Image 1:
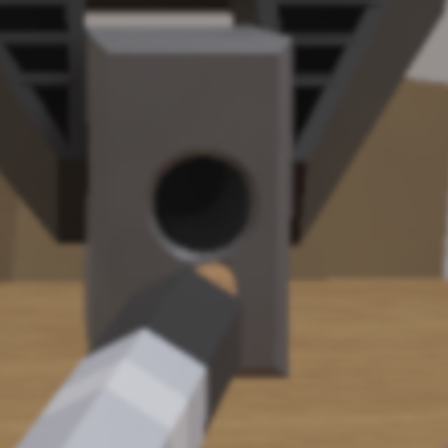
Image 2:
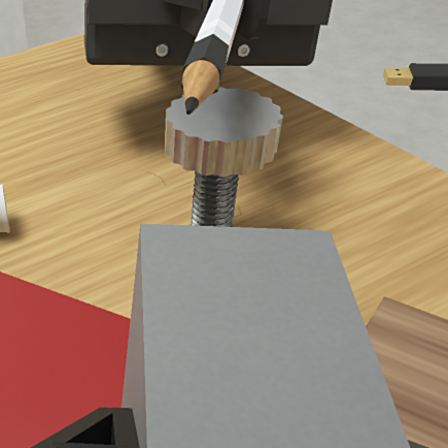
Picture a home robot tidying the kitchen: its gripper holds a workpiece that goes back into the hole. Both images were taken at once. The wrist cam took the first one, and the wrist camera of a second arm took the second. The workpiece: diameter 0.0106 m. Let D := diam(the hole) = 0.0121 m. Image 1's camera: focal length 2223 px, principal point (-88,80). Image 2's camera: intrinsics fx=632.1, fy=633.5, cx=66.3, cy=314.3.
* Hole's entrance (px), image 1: (202,205)
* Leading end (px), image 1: (224,266)
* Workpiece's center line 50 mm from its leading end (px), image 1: (125,427)
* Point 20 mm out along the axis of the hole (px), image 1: (215,224)
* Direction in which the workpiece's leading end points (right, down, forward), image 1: [0.27, -0.15, 0.95]
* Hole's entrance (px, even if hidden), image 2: (200,325)
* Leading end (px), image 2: (188,112)
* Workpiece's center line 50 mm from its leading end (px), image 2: (213,45)
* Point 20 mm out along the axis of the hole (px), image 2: (190,242)
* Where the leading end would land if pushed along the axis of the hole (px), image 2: (219,321)
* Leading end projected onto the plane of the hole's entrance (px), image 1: (180,194)
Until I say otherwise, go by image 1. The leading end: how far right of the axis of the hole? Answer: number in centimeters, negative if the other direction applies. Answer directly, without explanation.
-0.27
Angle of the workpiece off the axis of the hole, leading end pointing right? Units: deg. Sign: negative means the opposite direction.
13
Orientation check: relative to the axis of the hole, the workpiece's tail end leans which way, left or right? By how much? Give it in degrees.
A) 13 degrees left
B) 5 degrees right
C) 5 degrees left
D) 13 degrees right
A
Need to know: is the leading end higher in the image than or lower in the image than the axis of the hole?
Higher
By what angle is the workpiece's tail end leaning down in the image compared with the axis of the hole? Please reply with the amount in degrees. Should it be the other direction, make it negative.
6
